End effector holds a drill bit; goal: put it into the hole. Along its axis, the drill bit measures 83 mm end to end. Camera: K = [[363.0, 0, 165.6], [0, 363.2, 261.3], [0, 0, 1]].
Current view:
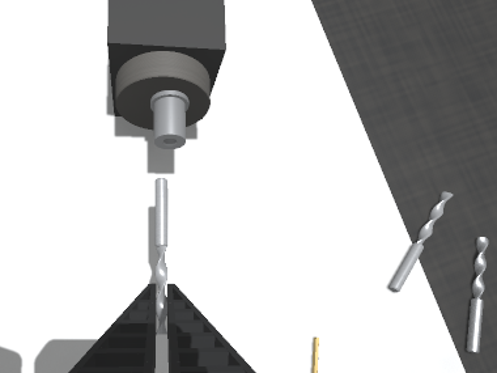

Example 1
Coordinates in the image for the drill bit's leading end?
x=161, y=179
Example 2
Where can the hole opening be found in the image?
x=169, y=142
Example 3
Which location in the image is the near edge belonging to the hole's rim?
x=169, y=139
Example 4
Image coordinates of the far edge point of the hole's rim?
x=169, y=145
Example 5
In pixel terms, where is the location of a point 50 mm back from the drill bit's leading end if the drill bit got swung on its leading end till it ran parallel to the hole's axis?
x=161, y=270
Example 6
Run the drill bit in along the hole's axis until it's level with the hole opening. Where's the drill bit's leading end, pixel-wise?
x=161, y=141
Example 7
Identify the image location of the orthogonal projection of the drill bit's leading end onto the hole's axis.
x=170, y=179
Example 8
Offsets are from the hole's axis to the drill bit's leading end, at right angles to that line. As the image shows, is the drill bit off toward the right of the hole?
No
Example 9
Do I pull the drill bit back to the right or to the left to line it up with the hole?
right
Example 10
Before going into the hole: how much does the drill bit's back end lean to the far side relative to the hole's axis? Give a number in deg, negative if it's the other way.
0.0
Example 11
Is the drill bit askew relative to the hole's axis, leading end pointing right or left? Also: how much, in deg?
0.0°
